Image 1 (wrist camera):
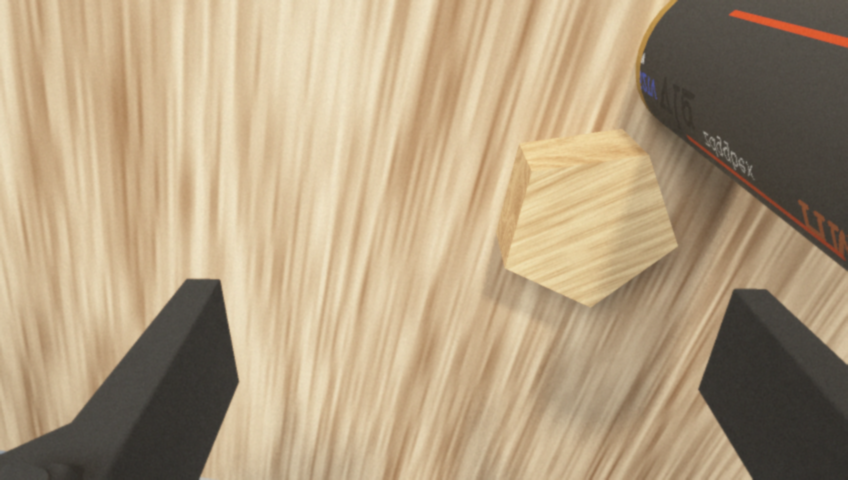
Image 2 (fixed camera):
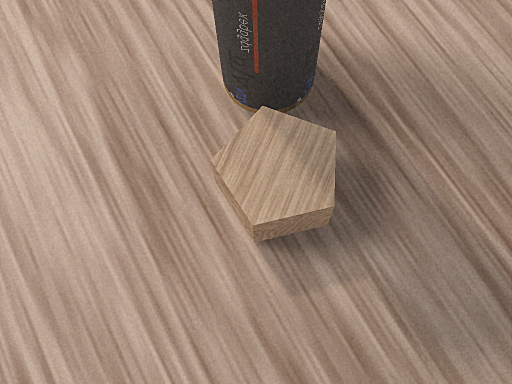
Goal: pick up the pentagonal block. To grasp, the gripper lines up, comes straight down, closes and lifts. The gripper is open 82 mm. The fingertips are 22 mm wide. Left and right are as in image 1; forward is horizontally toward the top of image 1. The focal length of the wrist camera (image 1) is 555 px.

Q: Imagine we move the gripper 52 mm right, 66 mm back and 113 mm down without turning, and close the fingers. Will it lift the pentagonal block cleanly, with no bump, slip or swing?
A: No.
